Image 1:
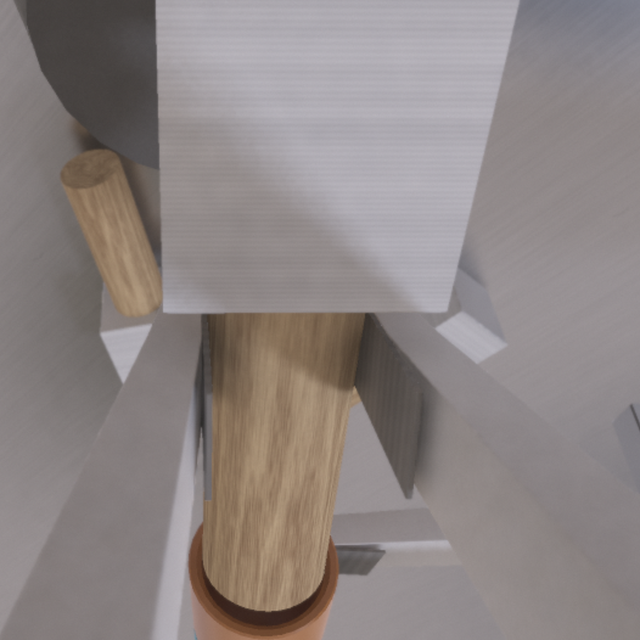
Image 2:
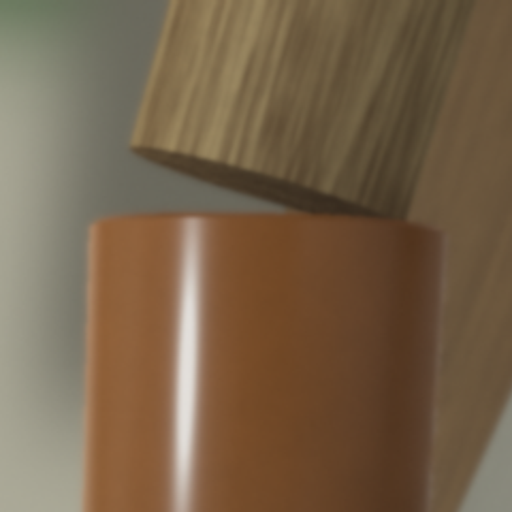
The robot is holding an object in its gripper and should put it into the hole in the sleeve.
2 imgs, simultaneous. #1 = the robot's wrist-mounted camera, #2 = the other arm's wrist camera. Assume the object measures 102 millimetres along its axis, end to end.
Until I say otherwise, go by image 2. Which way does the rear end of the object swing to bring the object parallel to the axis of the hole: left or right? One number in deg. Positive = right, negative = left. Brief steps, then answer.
Tip at (265, 189)
10 mm back along its center line: (305, 55)
If it were straight, that would be at (272, 50)
The difference has a component of 33.5 px right
At about 13.52 px/mm, that's 33.5 / 13.52 = 2.5 mm
Its rear end leans asin(2.5 / 10) = 14° that way, so its tip points left
=> -14
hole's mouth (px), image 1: (263, 561)
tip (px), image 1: (263, 556)
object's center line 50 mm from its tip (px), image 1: (282, 335)
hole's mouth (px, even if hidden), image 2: (267, 227)
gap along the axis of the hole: 2.8 mm
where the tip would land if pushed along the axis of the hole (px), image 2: (264, 226)
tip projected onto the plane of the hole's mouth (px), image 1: (263, 562)
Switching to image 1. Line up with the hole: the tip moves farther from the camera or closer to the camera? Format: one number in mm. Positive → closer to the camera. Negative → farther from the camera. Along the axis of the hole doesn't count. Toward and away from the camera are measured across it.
-0.3
